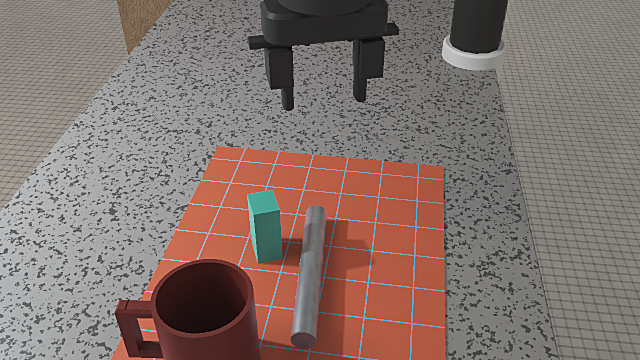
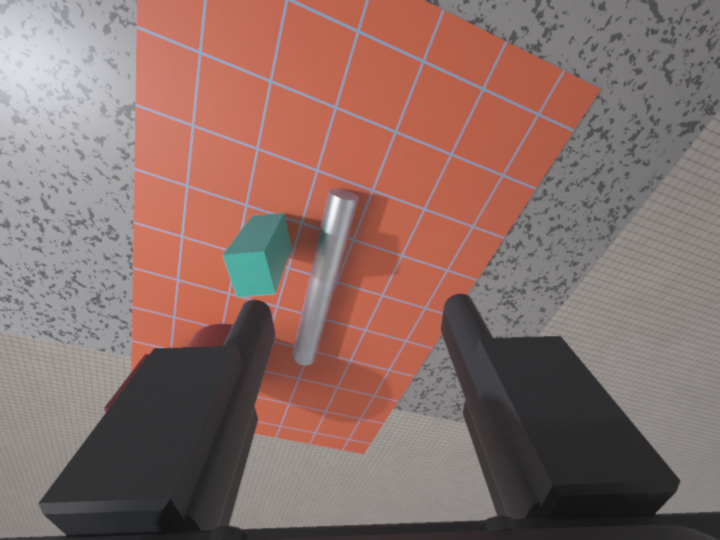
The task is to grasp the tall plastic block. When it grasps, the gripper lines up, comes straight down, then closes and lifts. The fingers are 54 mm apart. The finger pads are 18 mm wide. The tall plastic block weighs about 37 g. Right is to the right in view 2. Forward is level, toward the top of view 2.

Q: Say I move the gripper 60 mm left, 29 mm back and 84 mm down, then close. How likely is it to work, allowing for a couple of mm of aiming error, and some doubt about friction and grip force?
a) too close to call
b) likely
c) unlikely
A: c
